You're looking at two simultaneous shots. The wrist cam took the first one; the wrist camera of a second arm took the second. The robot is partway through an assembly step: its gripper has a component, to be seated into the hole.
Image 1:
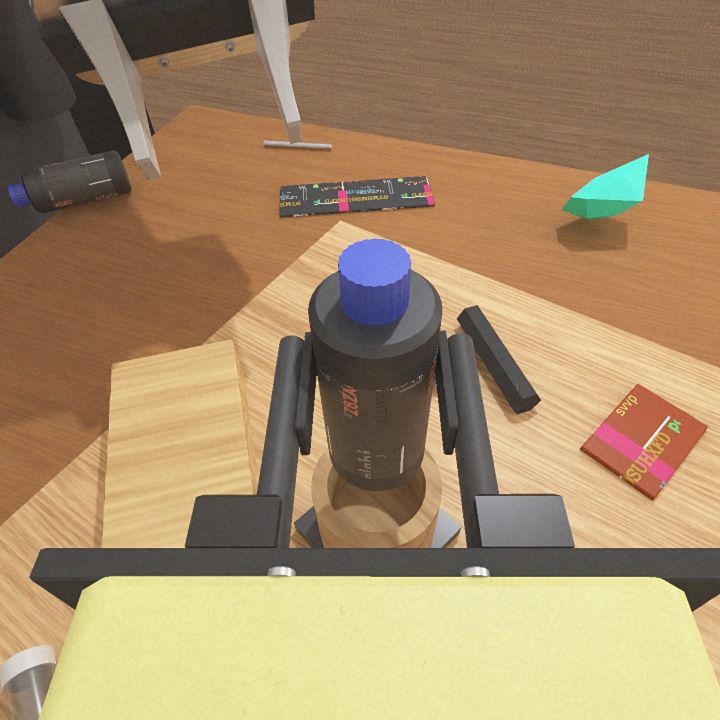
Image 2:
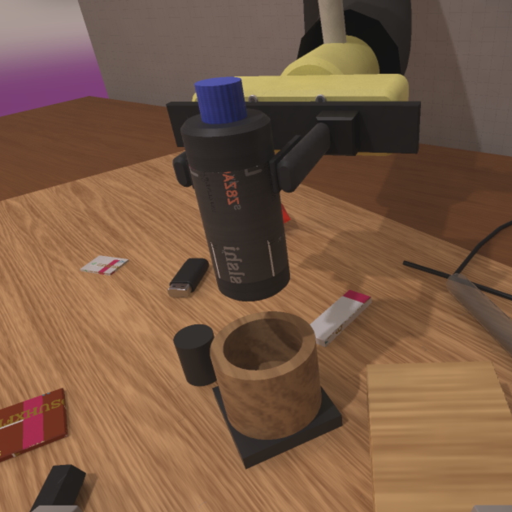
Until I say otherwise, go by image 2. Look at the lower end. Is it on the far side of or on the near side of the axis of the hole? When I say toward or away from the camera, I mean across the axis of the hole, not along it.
Far side
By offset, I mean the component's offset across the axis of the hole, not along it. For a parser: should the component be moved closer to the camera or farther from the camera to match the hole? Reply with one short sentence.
It should be moved closer to the camera.
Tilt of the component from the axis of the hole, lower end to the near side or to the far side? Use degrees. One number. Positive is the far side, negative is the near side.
0
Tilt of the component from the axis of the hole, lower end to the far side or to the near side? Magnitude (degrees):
0 degrees
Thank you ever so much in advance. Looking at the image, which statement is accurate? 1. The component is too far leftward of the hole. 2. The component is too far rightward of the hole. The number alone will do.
2
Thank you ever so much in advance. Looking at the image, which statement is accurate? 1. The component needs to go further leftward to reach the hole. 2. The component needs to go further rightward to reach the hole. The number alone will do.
1
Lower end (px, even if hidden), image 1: x=376, y=449
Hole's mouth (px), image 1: x=376, y=483
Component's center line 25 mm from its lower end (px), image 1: x=376, y=408
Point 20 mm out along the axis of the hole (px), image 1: x=376, y=458
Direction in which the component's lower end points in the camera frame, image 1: [0.03, 0.63, 0.77]
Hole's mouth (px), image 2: x=263, y=342
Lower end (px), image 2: x=255, y=283
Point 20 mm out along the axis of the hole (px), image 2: x=256, y=309
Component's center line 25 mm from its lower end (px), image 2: x=245, y=233
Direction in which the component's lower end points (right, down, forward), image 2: [0.06, 0.81, 0.59]
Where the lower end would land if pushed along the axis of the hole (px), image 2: x=265, y=338
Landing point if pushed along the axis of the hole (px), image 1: x=377, y=491
